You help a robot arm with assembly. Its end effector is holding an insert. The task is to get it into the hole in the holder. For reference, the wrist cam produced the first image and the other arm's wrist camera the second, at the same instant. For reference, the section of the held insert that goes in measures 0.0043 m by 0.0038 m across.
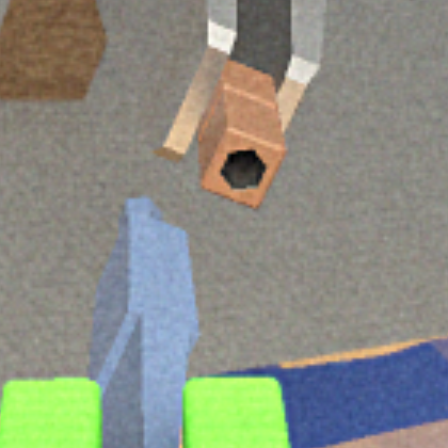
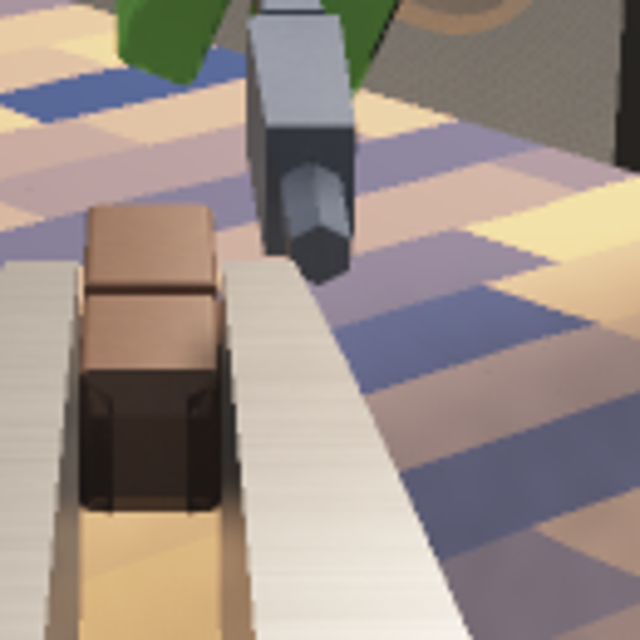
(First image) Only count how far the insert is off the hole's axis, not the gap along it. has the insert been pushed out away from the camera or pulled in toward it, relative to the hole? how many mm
pulled in toward the camera, 0.9 mm
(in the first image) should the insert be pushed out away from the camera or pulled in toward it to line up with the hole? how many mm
pushed out away from the camera, 0.9 mm
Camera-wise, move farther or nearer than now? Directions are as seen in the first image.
Farther
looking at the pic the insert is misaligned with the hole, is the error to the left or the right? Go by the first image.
to the left
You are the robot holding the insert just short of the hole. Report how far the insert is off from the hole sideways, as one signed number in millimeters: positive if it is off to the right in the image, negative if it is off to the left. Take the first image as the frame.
-11.2 mm
